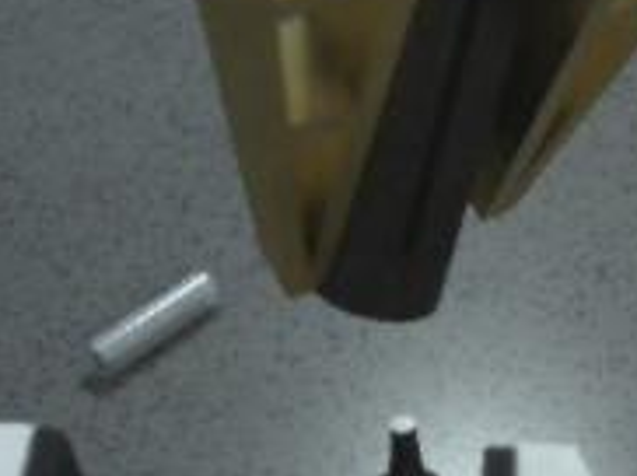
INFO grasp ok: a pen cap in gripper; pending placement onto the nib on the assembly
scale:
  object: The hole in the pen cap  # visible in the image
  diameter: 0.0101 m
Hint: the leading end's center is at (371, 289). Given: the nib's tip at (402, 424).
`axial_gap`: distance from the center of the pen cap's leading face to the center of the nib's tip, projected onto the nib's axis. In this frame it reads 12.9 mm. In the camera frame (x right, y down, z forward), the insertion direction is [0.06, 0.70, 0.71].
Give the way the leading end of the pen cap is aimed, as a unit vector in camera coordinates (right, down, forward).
[-0.24, 0.80, 0.56]

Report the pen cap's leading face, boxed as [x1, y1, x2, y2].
[303, 256, 438, 324]

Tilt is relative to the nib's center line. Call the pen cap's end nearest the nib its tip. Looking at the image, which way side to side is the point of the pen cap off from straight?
Left

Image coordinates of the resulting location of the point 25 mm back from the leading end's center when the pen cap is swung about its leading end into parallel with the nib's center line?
(347, 52)

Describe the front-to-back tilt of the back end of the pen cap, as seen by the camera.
Leaning away from the camera

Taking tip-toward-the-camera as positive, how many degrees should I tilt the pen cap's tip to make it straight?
-9 degrees

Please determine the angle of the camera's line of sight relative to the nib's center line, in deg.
48°

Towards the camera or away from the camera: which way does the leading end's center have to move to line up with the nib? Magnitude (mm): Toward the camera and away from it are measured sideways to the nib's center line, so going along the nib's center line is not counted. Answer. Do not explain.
Towards, 6.0 mm

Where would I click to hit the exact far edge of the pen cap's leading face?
(365, 258)

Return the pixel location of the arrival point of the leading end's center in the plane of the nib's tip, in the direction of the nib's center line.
(381, 388)
